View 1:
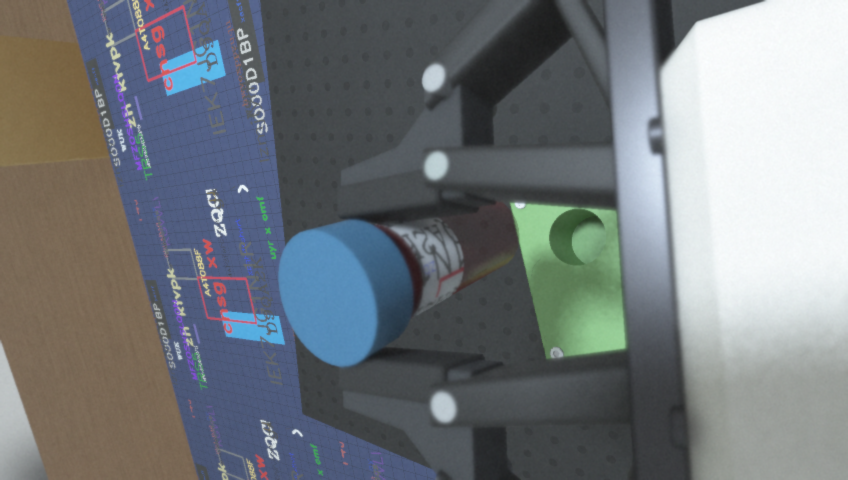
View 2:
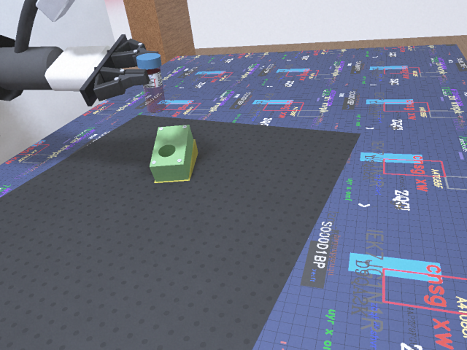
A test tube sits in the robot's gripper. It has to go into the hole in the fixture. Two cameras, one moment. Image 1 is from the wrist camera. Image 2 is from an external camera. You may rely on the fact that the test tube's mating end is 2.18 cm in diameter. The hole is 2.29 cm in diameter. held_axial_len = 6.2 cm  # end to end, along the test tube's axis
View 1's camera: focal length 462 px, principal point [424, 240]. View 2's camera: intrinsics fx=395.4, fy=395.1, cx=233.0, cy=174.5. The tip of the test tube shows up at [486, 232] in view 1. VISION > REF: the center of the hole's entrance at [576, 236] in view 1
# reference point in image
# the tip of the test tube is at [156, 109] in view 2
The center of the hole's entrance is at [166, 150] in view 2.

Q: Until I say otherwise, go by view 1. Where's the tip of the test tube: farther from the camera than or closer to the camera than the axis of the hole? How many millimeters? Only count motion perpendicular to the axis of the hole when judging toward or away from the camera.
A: 4 mm farther
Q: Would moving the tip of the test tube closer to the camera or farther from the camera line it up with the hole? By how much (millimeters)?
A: 4 mm closer
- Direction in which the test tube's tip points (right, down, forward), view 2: [0.04, 0.84, 0.54]
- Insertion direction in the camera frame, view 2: [0.13, 0.67, 0.74]
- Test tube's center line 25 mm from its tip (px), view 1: [437, 252]
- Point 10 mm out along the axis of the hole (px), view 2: [165, 145]
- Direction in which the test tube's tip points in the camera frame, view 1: [0.59, -0.21, 0.78]
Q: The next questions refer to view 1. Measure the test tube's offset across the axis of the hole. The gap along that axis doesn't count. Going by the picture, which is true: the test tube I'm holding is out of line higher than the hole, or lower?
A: lower
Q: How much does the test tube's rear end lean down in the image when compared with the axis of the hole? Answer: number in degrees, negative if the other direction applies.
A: 16
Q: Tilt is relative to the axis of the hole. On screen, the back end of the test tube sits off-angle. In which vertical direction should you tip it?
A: Up
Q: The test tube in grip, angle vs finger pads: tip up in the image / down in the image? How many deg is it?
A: 16° up
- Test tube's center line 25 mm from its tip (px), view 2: [153, 89]
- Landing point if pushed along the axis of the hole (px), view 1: [566, 244]
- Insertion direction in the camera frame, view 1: [0.60, 0.06, 0.80]
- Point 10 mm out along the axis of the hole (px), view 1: [567, 235]
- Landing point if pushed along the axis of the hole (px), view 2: [170, 149]
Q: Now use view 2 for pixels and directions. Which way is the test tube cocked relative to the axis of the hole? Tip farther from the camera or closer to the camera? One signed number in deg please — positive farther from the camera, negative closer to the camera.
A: -13
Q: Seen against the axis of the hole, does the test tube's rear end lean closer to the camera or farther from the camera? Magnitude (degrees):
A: 13° farther
